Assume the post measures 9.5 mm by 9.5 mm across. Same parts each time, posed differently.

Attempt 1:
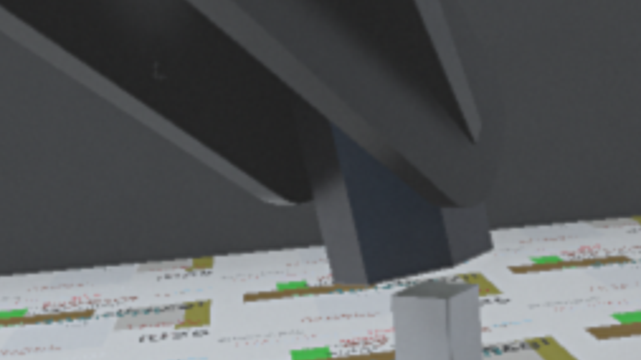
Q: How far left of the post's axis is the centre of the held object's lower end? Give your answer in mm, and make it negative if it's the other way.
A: 2.7
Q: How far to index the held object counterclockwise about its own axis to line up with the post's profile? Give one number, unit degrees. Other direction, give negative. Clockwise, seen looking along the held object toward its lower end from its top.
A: 1
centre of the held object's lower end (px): (414, 267)
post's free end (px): (435, 289)
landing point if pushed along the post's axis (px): (416, 296)
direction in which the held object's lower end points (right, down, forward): [0.21, 0.97, 0.14]

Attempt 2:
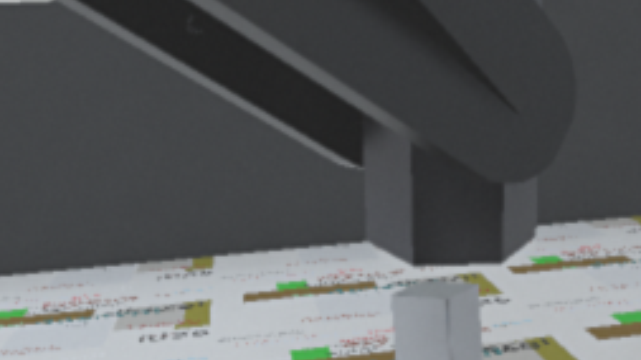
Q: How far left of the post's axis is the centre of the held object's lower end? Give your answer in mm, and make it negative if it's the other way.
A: -2.8
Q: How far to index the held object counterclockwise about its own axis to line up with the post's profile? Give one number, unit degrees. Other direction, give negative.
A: -3
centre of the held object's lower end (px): (452, 241)
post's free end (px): (435, 289)
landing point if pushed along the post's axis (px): (456, 301)
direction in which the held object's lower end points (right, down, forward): [-0.01, 0.93, 0.36]

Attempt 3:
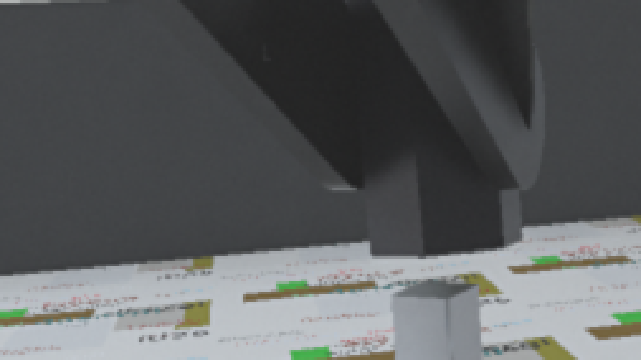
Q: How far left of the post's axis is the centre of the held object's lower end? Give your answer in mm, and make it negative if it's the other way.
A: -2.3
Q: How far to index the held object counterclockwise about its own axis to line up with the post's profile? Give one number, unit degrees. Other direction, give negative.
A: -13
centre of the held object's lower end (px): (448, 249)
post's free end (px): (435, 289)
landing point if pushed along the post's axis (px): (450, 282)
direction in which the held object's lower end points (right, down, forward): [0.08, 0.99, 0.11]

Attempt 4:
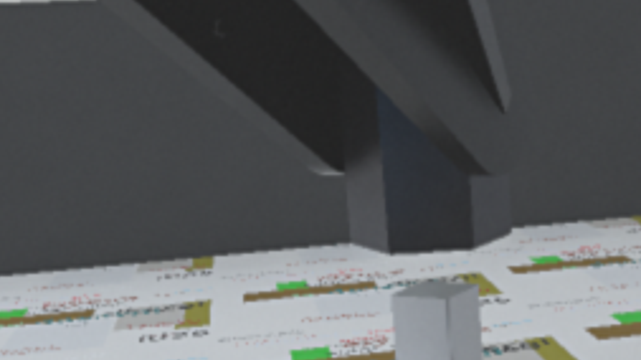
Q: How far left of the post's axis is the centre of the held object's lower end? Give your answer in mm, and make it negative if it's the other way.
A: 0.0
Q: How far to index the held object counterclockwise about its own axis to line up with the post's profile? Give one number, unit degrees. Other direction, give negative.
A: 0
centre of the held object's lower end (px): (431, 240)
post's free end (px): (435, 289)
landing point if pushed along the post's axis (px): (435, 289)
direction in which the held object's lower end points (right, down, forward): [0.05, 0.98, 0.21]
